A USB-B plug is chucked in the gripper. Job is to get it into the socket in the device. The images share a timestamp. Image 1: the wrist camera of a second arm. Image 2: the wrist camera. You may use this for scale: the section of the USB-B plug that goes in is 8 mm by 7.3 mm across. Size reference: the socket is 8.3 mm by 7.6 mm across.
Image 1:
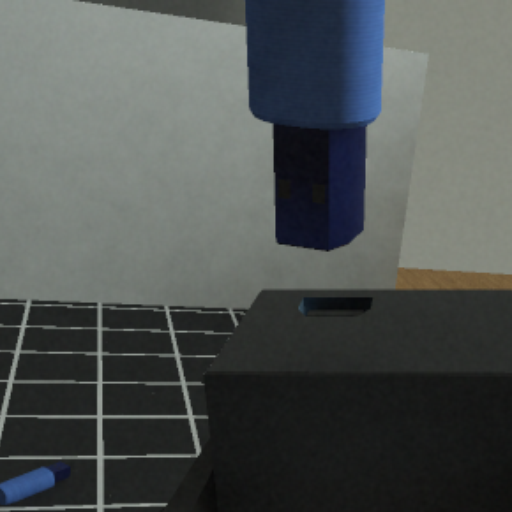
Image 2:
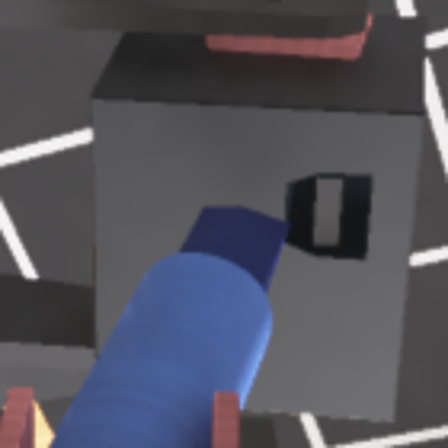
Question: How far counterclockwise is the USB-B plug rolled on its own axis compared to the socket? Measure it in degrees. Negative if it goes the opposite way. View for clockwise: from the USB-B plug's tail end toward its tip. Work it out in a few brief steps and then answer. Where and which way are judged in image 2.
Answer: Across its tip, its midline runs from (196, 232) to (277, 261)
Matched to the socket, that would run from (194, 241) to (279, 252)
So it's rolled about 14° clockwise
Answer: -14
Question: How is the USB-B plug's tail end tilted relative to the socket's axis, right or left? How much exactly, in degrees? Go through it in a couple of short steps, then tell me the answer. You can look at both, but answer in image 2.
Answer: Tip at (236, 246)
20 mm back along its center line: (175, 373)
If it were straight, that would be at (207, 362)
The difference has a component of 29.8 px left
At about 13.49 px/mm, that's 29.8 / 13.49 = 2.2 mm
Its tail end leans asin(2.2 / 20) = 6° that way, so its tip points right
Answer: 6° left
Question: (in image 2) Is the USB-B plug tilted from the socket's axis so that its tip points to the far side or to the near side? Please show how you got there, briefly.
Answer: If it were straight, the USB-B plug would be seen about 26° from end-on
It's seen about 31° from end-on
Its tail end leans 31 - 26 = 5° to the far side, so its tip points to the near side
Answer: Near side
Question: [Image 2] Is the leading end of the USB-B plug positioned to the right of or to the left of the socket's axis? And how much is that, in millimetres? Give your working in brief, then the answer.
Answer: Tip at (236, 246), socket at (327, 215)
Gap along the axis ≈ 9.5 mm
Pushed straight in, it lands at (248, 201)
Its miss has a component of 80.3 px left
Scale that way ≈ 11.22 px/mm
Offset = 80.3 / 11.22 = 7.2 mm
Answer: 7.2 mm left
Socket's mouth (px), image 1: (335, 306)
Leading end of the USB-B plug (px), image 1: (315, 237)
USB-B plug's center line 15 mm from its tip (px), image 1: (315, 82)
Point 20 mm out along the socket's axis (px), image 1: (327, 123)
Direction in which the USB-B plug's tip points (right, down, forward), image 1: [-0.05, 0.86, 0.52]
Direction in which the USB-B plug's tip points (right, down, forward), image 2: [0.29, -0.56, 0.78]
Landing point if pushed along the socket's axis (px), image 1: (319, 325)
